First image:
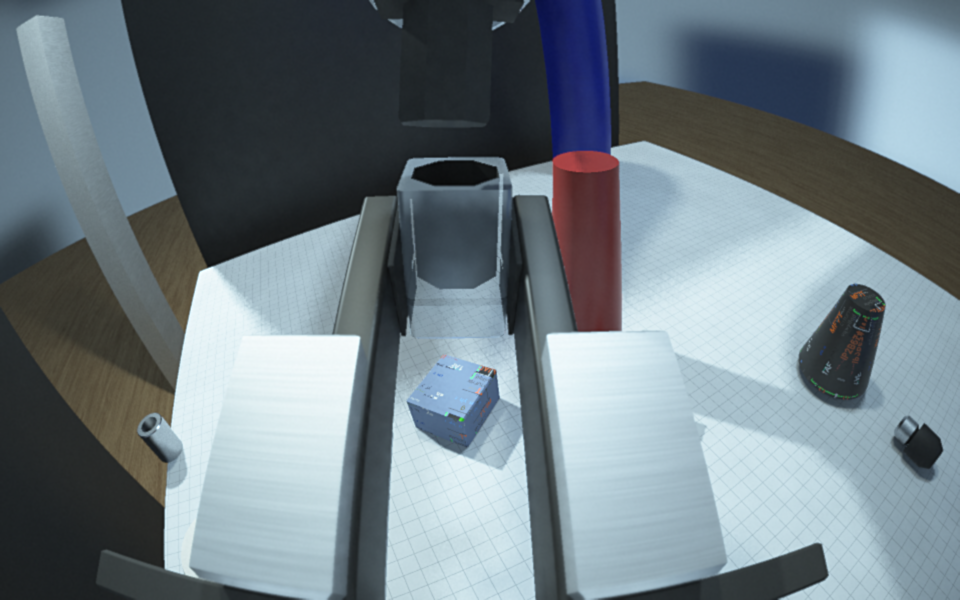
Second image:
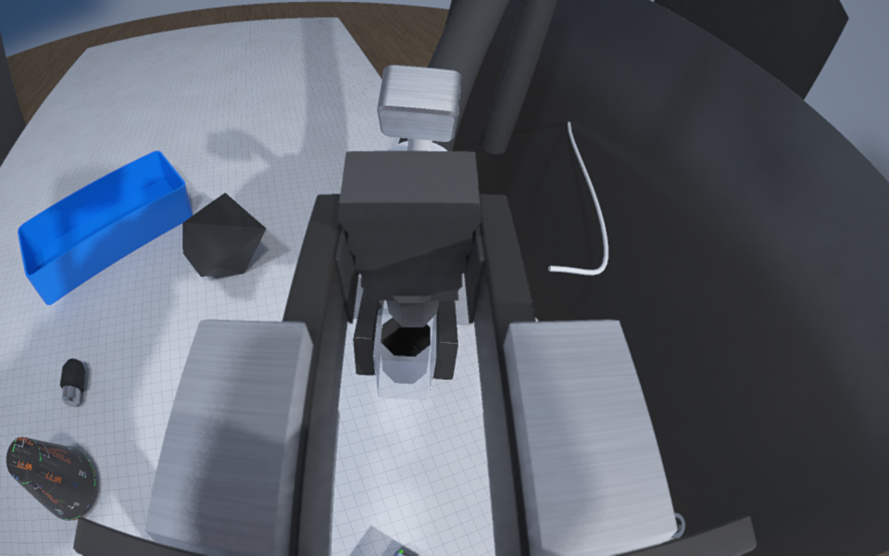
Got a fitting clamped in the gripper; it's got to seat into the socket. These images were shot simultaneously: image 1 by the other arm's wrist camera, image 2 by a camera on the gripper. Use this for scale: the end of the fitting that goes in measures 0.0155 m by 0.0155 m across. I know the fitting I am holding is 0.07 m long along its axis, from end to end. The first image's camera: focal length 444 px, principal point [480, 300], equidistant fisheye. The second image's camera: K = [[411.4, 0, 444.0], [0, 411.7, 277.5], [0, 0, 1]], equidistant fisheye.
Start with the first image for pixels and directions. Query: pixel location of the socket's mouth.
[455, 172]
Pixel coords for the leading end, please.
[443, 124]
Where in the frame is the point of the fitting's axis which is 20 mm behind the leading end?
[447, 18]
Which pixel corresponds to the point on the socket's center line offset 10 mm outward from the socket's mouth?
[455, 122]
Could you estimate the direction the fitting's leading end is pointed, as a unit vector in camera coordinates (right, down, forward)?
[-0.03, 0.95, 0.30]
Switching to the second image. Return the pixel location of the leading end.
[413, 305]
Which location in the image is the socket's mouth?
[405, 334]
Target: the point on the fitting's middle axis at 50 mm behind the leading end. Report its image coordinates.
[410, 230]
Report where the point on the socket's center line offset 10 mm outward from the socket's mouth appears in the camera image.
[406, 318]
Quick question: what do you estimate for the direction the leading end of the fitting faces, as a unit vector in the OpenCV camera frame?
[-0.06, 0.38, 0.92]
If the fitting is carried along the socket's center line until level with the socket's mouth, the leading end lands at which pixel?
[412, 322]
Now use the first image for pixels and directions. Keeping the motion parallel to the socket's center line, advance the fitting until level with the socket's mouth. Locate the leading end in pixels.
[444, 180]
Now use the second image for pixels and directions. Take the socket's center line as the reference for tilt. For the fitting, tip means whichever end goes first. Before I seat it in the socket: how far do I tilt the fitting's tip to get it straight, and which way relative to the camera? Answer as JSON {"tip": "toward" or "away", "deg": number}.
{"tip": "toward", "deg": 17}
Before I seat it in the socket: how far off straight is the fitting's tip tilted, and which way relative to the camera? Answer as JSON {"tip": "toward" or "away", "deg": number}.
{"tip": "away", "deg": 17}
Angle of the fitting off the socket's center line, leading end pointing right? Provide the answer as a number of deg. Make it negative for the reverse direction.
+2
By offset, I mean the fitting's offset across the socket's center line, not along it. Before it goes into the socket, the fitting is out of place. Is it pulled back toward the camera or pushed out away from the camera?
Pushed out
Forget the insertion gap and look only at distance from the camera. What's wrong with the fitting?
Too far from the camera.
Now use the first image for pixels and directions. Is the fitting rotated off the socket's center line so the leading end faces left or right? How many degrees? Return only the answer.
Left, 2°
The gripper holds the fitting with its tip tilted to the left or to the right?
The tip is tilted to the left.
